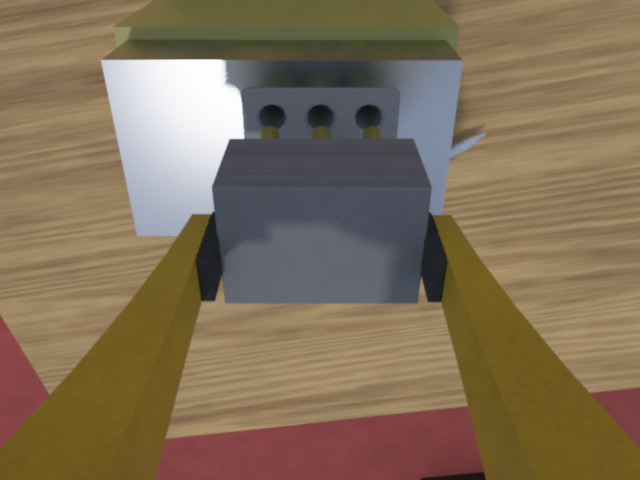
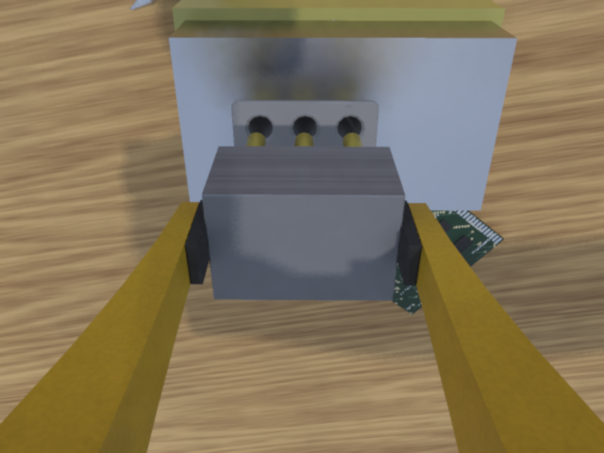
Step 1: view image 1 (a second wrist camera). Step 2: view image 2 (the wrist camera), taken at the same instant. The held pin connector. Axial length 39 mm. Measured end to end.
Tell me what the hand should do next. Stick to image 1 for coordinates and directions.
It's lined up and straight, so push it straight in.
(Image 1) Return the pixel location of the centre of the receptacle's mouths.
(320, 141)
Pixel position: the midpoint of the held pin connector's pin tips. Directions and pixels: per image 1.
(321, 158)
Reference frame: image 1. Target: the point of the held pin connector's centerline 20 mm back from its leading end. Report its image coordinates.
(321, 198)
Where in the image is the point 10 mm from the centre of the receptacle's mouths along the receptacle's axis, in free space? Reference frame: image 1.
(320, 157)
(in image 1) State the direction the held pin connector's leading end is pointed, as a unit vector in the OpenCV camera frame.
[0.00, -0.53, 0.85]
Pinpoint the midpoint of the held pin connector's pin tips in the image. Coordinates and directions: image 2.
(304, 162)
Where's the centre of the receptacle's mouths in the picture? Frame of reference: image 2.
(304, 149)
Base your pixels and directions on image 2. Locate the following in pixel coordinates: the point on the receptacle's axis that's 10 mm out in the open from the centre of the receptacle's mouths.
(305, 165)
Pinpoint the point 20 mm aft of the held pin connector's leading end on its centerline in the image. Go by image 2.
(303, 201)
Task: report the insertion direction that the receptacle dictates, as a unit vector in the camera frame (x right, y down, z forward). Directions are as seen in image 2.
[0.00, -0.53, 0.85]
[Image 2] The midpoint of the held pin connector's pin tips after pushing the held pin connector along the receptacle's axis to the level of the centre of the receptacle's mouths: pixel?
(304, 147)
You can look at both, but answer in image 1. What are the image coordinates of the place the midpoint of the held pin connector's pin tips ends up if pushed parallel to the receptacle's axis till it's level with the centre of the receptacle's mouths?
(321, 143)
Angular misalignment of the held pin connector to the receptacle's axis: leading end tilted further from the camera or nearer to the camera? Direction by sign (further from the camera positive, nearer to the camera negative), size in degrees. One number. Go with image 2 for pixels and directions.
0
